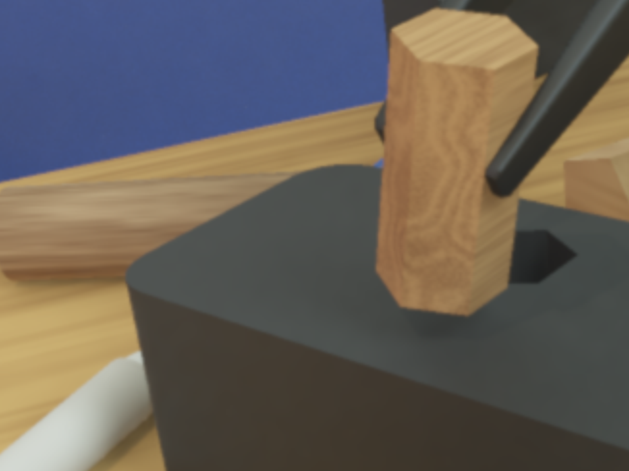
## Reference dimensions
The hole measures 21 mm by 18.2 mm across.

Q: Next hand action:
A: Tilt the held piece's upper end 9.1 deg left and 7.1 deg away from the camera, pivoting on its bottom. Move the held piece 9.8 mm right and 19.3 mm away from the camera. Then slide it straight in.

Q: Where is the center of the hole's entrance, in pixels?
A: (508, 256)

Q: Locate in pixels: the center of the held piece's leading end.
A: (441, 279)

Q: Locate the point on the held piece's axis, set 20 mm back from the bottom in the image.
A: (453, 149)

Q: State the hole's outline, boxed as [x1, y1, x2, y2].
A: [442, 230, 574, 284]

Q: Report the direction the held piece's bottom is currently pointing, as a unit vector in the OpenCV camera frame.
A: [-0.06, 0.81, 0.59]

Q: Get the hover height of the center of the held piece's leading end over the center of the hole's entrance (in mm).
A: 6.7

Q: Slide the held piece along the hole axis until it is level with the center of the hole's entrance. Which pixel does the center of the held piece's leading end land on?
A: (445, 322)

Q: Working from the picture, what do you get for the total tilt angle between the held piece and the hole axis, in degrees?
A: 11.5
